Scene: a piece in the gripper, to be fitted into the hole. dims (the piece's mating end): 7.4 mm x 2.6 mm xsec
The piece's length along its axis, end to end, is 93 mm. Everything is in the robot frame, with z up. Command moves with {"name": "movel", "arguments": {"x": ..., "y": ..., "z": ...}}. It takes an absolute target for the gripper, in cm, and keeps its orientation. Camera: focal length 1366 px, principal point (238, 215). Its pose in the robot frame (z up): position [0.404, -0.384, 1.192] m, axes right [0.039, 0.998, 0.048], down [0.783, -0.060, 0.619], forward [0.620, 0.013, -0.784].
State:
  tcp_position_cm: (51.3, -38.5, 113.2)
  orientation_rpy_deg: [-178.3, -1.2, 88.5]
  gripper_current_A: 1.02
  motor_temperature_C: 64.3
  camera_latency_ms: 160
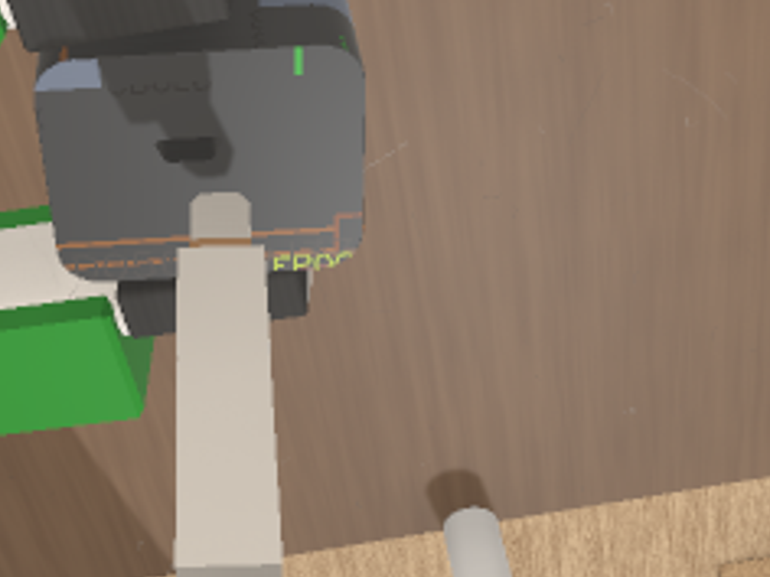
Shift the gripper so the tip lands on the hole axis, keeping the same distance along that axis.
{"name": "movel", "arguments": {"x": 50.7, "y": -38.8, "z": 113.2}}

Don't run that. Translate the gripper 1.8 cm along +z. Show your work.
Now at (51.3, -38.5, 113.2)
Move by (0.0, 0.0, 1.8)
x: 51.3 + 0.0 = 51.3
y: -38.5 + 0.0 = -38.5
z: 113.2 + 1.8 = 115.0
=> {"name": "movel", "arguments": {"x": 51.3, "y": -38.5, "z": 115.0}}

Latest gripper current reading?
1.02 A
